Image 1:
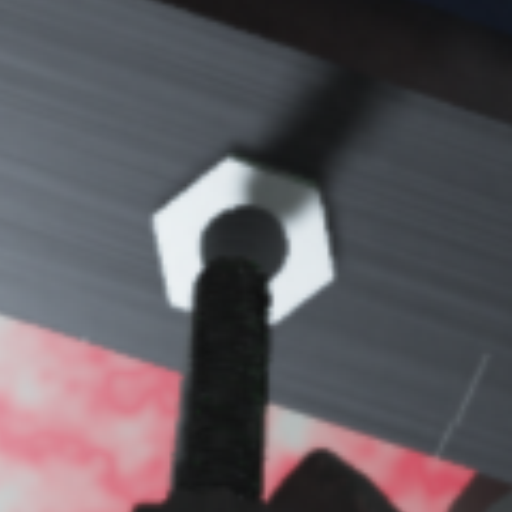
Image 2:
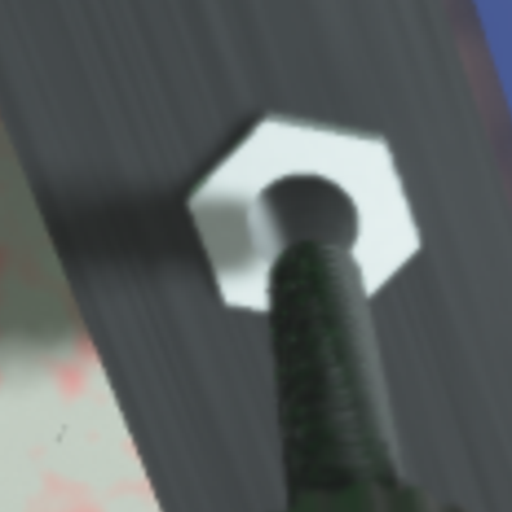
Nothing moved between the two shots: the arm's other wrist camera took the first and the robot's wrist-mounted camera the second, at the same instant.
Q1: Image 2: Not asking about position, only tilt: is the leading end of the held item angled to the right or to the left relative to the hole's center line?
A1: left
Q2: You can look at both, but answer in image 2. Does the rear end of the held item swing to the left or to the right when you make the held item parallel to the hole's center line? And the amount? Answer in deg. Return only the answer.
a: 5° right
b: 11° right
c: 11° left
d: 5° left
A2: d
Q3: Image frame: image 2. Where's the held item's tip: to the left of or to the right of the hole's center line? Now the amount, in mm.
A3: 0.8 mm right
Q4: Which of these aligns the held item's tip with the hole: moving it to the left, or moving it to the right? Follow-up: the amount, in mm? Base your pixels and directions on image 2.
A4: 0.8 mm left
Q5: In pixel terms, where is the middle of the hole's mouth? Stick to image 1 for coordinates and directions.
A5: (243, 247)
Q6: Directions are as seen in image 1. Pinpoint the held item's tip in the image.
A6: (232, 289)
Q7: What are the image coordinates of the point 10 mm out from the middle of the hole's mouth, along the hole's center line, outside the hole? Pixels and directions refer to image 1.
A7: (245, 301)
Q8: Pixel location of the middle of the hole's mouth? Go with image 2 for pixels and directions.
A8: (303, 224)
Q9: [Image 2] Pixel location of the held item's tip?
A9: (314, 282)
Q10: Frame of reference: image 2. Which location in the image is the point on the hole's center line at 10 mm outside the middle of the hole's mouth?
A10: (299, 293)
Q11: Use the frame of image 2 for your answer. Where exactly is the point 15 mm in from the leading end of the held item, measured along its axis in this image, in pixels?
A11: (332, 398)
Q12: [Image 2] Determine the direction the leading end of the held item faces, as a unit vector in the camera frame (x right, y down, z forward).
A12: [-0.08, -0.34, 0.94]
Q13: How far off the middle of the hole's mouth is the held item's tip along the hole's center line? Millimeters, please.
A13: 7.2 mm
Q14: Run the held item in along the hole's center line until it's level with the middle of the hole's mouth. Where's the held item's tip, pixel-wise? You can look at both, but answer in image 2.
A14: (316, 232)
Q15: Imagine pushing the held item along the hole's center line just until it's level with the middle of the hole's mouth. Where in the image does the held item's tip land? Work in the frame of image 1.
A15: (231, 251)
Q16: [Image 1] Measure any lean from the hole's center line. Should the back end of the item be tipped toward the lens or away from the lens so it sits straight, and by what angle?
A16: Toward the lens, 4°
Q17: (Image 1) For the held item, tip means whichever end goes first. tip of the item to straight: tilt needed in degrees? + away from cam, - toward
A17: +4°
